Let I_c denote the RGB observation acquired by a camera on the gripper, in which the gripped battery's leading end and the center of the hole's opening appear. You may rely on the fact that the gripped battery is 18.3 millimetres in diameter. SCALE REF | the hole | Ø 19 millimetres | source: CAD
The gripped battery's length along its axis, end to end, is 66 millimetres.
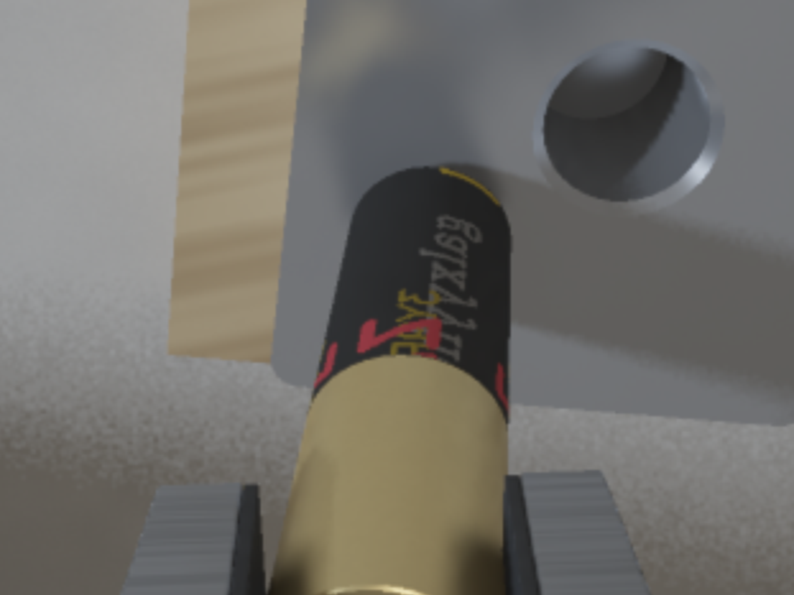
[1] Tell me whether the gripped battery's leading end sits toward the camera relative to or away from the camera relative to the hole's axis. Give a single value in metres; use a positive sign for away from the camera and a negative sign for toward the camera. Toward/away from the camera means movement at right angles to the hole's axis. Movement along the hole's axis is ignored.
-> +0.006

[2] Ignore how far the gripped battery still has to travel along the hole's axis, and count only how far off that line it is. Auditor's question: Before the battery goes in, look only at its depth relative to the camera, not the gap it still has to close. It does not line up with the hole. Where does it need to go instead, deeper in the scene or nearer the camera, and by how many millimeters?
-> Nearer the camera, 6 mm

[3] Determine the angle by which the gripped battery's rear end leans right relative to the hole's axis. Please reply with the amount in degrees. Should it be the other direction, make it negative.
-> -6.2

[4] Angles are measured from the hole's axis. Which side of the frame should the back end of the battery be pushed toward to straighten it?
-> Right

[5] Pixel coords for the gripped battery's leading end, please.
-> (430, 237)

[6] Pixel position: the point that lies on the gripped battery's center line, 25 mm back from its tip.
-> (415, 364)

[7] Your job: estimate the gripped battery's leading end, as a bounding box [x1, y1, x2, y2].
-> [349, 165, 511, 305]

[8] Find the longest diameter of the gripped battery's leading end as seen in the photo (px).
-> 161

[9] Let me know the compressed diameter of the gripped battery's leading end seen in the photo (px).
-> 139

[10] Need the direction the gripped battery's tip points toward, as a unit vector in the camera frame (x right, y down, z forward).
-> [0.05, -0.46, 0.89]

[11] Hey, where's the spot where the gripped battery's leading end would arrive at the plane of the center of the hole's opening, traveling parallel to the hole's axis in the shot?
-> (429, 228)

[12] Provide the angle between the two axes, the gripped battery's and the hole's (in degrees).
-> 6.2
